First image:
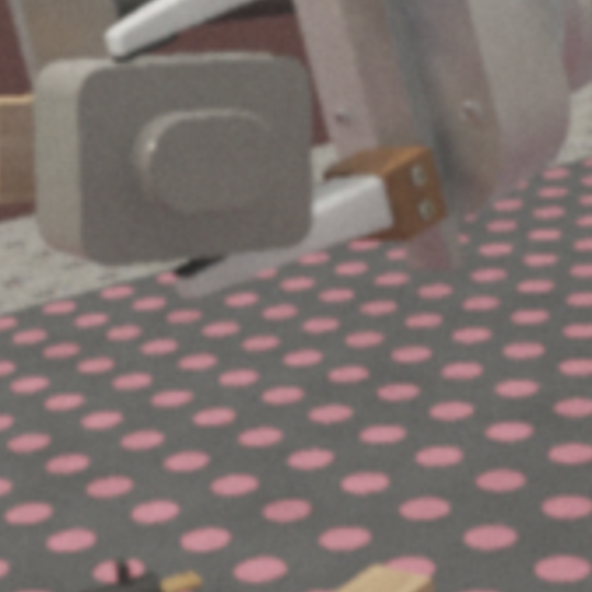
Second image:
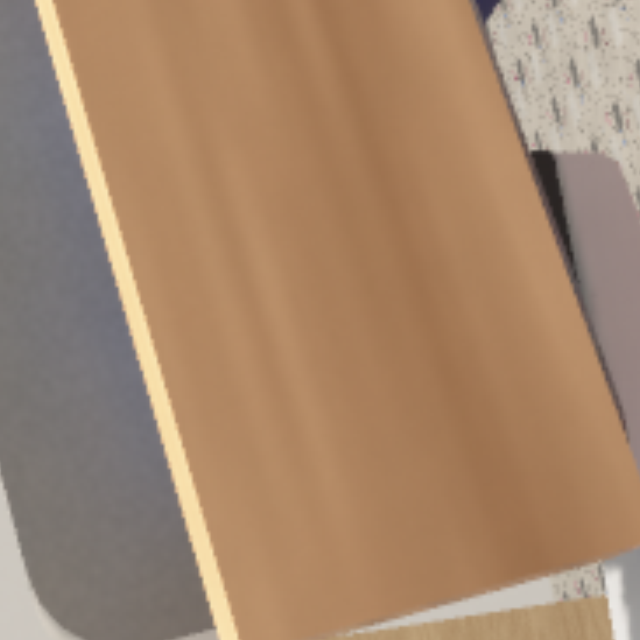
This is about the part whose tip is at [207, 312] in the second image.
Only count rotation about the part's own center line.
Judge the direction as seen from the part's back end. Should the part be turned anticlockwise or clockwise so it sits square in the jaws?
clockwise
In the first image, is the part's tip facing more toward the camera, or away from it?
toward
